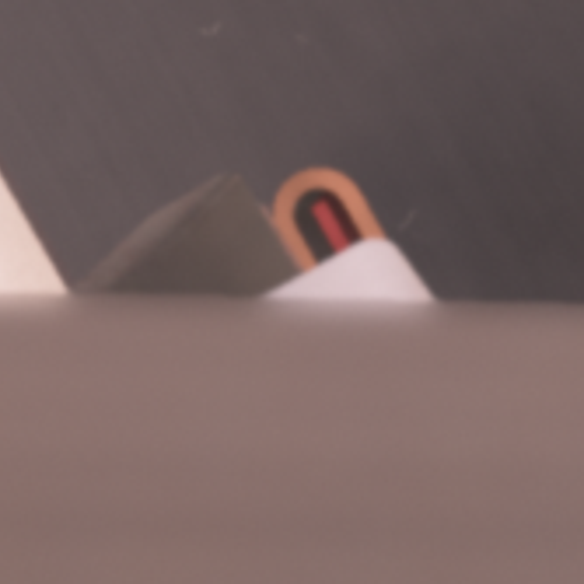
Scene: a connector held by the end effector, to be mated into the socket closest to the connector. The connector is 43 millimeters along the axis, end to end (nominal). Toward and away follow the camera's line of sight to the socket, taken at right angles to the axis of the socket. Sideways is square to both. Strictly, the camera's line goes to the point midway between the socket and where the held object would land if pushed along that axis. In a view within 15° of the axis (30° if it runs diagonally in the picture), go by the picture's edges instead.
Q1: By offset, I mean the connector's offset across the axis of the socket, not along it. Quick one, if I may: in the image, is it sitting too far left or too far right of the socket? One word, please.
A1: left
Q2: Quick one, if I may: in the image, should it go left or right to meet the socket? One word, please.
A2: right
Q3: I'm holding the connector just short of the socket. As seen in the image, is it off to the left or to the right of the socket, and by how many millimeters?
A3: To the left, 3 mm
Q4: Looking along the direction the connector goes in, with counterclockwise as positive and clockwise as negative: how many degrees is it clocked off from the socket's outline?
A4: 2°
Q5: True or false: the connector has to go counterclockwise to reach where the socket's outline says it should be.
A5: False.
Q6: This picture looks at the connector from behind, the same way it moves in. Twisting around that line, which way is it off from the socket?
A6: Counterclockwise.
